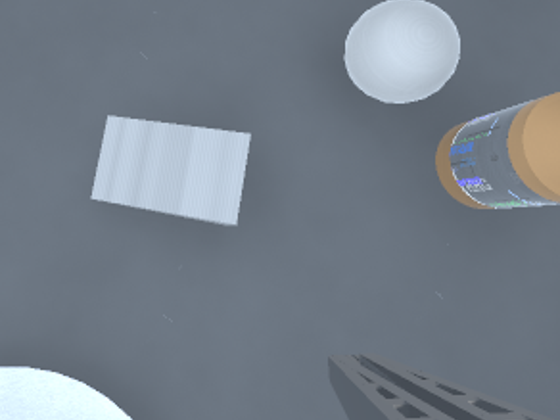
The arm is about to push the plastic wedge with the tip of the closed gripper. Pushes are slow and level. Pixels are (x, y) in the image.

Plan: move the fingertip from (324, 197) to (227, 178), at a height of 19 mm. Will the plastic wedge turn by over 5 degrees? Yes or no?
No
